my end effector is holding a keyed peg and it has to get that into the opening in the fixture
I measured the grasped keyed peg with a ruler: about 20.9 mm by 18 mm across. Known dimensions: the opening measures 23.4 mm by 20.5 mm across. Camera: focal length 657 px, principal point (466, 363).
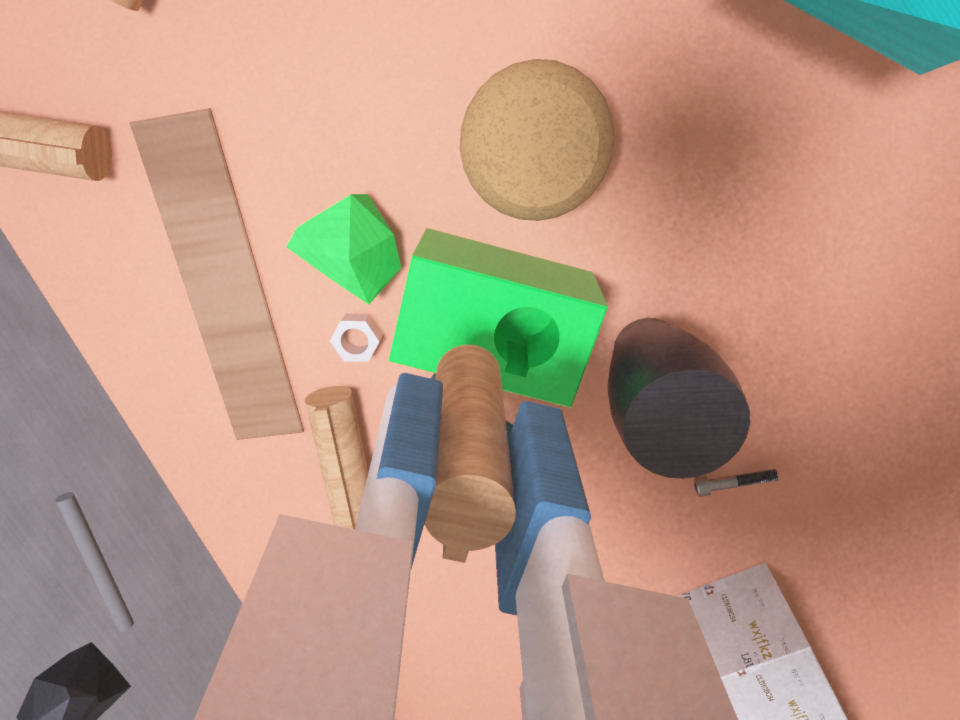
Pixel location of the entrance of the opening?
(526, 337)
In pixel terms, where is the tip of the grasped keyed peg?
(468, 374)
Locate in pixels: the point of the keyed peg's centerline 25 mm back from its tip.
(468, 417)
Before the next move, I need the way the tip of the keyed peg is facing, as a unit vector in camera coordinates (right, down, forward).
[0.00, -0.41, 0.91]
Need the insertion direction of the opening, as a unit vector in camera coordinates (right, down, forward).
[0.06, -0.40, 0.91]
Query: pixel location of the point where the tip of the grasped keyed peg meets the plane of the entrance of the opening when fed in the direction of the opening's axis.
(472, 341)
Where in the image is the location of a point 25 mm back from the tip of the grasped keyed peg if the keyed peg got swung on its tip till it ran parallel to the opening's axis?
(462, 416)
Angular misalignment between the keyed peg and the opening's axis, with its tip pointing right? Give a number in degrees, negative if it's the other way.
-3
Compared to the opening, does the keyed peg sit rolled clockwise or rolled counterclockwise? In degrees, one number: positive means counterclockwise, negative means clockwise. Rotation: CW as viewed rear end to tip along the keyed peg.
0
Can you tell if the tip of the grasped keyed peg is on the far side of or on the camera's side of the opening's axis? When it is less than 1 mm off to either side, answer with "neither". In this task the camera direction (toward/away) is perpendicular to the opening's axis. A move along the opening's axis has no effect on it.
Far side
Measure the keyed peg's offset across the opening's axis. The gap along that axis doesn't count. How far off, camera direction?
1.7 mm too far from the camera.
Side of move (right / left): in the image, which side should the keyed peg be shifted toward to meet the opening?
Right
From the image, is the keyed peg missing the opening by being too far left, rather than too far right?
Yes
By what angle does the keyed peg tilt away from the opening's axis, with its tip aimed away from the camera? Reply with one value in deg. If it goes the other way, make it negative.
-1
